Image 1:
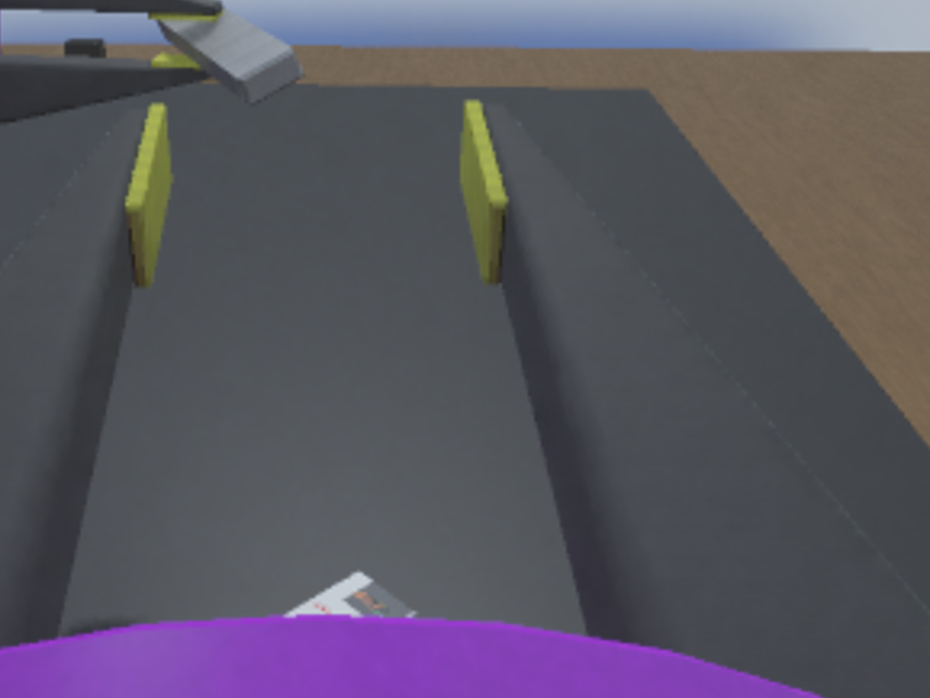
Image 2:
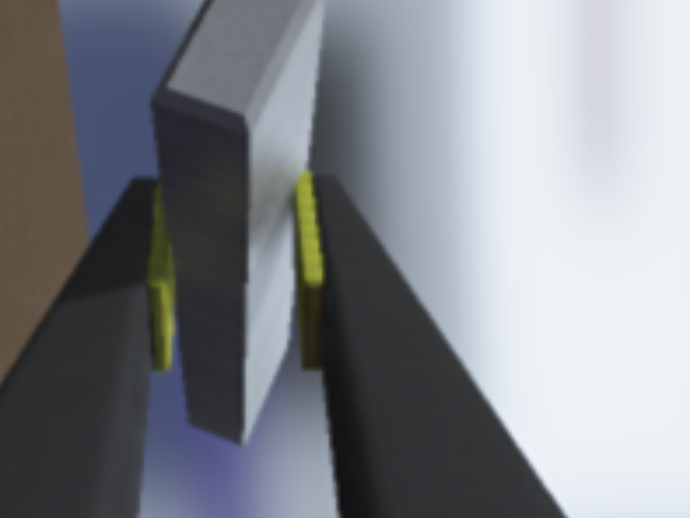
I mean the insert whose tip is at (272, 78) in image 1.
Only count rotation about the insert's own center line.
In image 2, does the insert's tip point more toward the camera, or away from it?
away
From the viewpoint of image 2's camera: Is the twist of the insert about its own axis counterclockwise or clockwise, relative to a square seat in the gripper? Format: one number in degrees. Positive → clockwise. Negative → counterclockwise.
24
